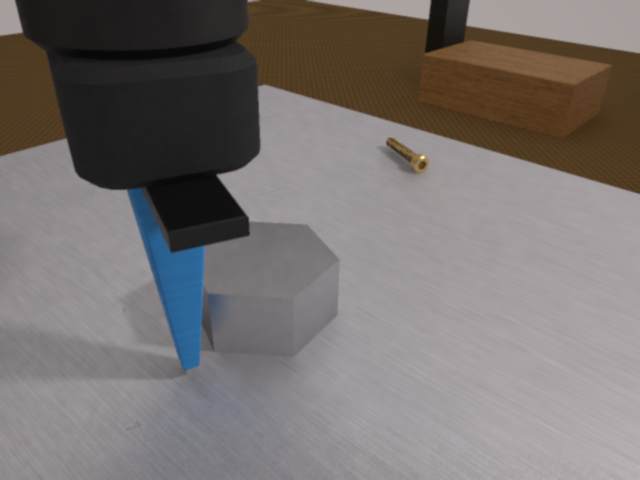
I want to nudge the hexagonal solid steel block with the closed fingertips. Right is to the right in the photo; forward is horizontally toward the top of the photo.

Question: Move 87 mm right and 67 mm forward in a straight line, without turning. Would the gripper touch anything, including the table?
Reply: Yes.
